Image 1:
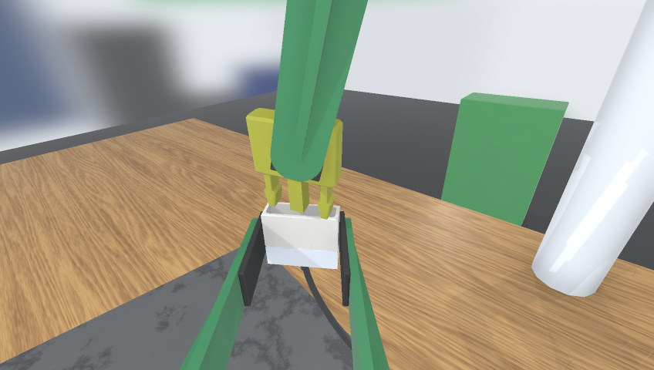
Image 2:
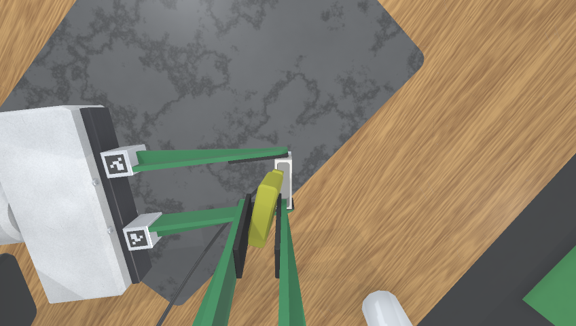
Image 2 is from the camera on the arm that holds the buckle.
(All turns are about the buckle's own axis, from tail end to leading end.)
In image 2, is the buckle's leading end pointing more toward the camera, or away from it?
away

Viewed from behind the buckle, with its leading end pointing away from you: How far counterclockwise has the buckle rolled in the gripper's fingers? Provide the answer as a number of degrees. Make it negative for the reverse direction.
-13.4

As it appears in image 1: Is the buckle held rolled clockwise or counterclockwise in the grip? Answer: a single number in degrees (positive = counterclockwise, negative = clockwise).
-13.4
